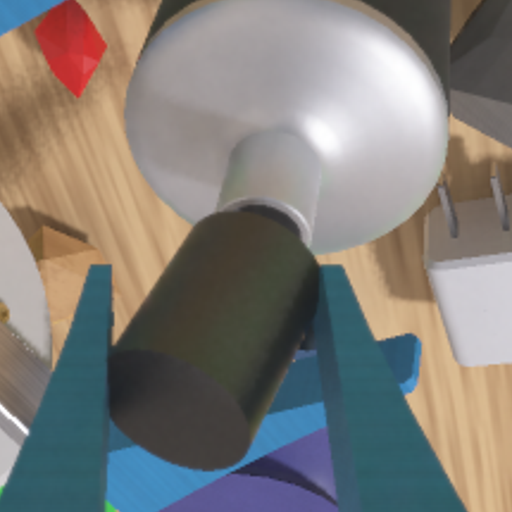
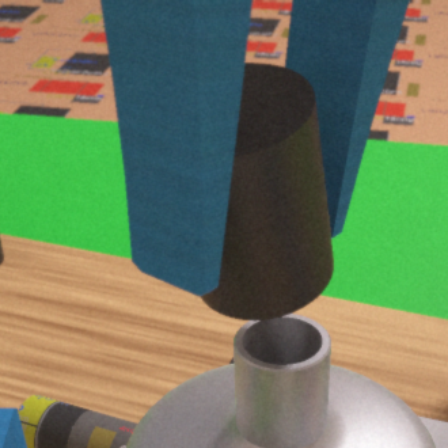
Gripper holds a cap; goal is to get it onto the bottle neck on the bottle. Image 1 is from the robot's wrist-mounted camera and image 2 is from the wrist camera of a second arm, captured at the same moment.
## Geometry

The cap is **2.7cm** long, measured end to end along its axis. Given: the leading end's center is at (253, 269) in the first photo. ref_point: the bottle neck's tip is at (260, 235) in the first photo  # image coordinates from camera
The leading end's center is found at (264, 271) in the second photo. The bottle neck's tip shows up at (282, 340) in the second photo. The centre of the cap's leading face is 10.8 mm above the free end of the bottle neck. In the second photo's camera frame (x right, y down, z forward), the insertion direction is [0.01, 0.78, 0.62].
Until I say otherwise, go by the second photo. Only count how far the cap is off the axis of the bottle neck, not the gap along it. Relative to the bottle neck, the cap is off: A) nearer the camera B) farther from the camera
B
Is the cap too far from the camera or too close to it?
Too far from the camera, by 2.3 mm.
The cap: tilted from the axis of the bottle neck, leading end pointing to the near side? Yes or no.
No
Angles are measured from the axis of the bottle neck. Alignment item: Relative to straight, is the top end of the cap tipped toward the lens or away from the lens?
The top end is tipped 10.4° toward the lens.
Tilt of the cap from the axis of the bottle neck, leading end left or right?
Right
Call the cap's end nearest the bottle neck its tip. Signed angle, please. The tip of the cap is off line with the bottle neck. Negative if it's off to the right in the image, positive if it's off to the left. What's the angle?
-7.9°
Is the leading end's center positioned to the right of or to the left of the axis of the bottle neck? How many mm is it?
2.7 mm left
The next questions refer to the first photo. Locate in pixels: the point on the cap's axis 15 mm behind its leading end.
(211, 342)
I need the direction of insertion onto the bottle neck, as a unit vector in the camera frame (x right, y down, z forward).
[0.21, -0.65, 0.73]
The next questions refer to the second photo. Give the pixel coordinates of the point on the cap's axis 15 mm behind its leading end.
(248, 188)
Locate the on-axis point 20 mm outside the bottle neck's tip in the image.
(283, 223)
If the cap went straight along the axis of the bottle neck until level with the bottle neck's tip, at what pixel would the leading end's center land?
(264, 331)
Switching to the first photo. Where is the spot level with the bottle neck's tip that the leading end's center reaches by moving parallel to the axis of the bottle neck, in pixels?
(264, 218)
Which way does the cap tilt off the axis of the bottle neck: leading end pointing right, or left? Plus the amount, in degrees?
13.0° right
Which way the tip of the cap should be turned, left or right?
It should be turned to the left.
